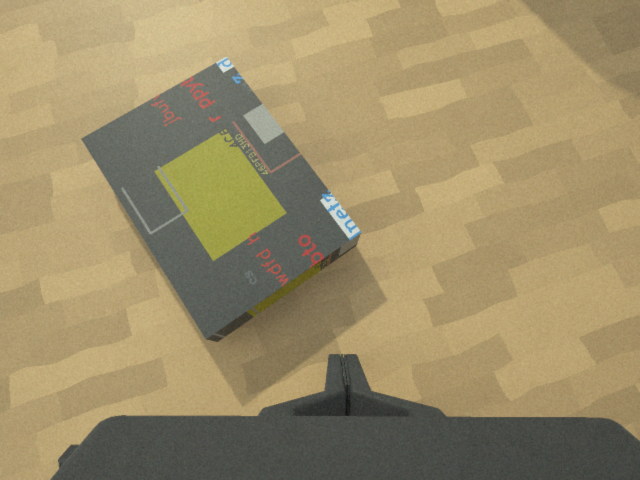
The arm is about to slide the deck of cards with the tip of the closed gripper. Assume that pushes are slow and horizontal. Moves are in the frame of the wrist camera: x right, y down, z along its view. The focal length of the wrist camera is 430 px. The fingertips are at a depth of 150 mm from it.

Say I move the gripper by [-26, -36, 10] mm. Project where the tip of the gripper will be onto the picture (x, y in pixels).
[271, 265]

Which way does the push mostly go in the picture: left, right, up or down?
up

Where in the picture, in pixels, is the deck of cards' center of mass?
[222, 193]

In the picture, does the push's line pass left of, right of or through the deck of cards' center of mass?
Through it

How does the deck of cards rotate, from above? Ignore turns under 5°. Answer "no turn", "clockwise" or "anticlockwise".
no turn
